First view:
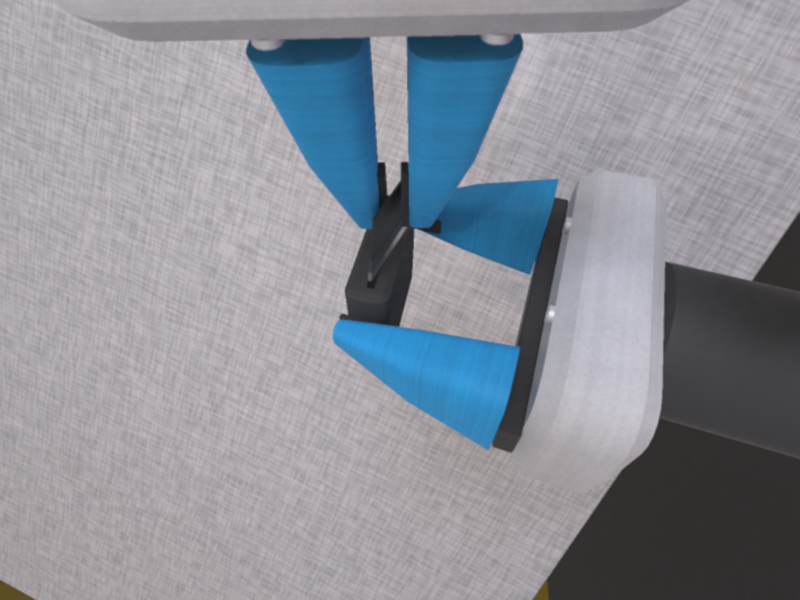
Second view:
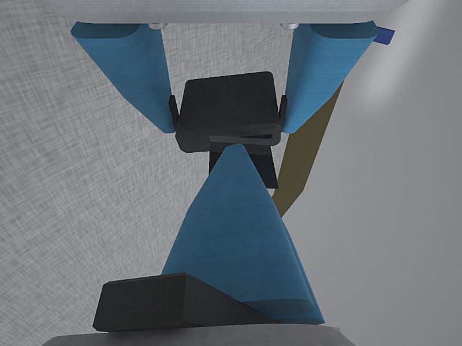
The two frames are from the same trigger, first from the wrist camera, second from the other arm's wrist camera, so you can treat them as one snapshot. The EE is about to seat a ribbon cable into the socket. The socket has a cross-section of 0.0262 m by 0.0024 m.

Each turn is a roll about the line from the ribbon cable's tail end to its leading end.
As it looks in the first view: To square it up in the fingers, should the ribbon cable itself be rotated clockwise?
no
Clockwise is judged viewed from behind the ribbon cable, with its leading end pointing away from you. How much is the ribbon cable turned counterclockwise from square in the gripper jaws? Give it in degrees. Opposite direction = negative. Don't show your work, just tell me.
-27
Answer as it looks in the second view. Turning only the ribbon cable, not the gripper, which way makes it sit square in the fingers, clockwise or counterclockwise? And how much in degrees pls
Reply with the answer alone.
counterclockwise, 27°
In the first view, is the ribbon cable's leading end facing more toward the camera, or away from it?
away
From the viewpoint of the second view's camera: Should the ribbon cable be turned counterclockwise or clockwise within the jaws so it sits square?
counterclockwise
